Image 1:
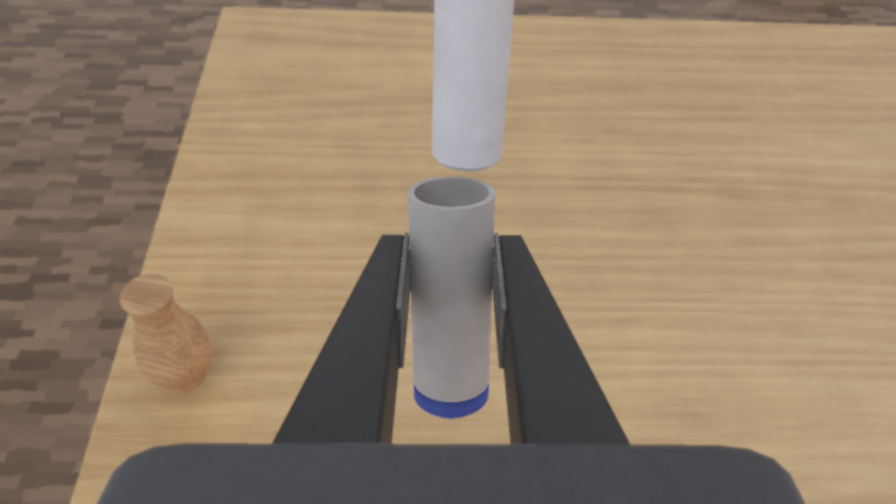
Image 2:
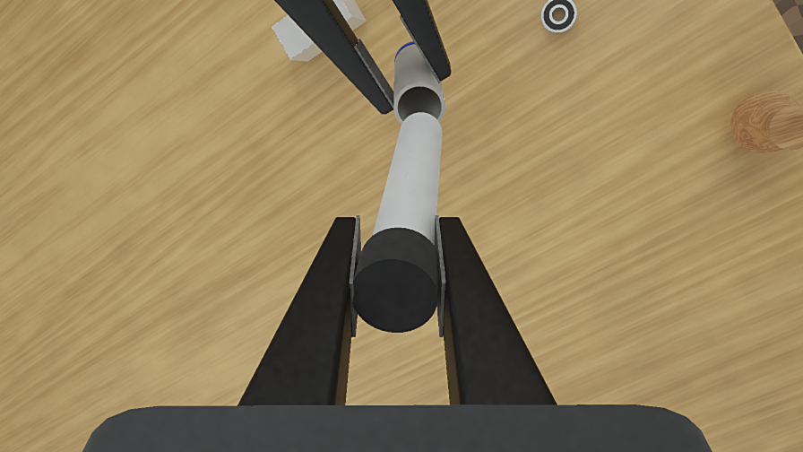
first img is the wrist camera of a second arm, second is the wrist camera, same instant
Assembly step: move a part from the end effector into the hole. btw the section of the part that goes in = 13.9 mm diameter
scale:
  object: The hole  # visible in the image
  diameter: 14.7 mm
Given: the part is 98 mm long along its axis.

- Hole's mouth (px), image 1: (451, 192)
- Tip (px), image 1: (466, 157)
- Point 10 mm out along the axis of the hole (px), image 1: (451, 142)
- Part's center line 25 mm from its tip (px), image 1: (472, 30)
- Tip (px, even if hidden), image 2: (421, 132)
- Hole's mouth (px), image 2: (419, 107)
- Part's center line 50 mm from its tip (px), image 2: (411, 193)
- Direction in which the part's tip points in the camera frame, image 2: [0.08, -0.45, 0.89]
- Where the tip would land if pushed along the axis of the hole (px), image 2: (420, 125)
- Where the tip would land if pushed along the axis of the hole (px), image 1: (466, 181)

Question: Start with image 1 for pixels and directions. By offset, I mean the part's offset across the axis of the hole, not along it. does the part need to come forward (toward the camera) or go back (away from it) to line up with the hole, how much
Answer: forward, 5.8 mm

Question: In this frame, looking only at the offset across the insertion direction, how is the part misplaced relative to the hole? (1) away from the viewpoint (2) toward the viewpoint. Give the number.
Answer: 1

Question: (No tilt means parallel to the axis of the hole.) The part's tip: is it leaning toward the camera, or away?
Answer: away

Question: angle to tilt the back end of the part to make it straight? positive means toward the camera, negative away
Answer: -7°

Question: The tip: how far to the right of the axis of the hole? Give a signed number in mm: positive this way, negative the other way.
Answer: +3.0

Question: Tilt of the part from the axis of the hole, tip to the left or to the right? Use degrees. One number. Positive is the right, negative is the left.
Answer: -2

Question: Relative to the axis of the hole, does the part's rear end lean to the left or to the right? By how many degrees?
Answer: Right, 2°

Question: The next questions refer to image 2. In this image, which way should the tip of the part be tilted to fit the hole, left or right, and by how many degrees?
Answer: Left, 5 degrees

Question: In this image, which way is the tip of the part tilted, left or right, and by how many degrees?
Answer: Right, 5 degrees
